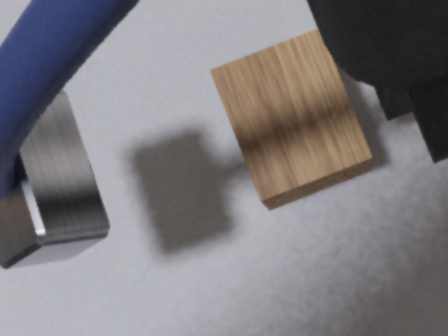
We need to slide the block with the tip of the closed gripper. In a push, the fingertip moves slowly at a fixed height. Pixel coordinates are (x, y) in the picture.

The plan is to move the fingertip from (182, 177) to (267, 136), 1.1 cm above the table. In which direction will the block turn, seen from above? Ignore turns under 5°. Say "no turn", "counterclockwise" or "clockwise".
no turn
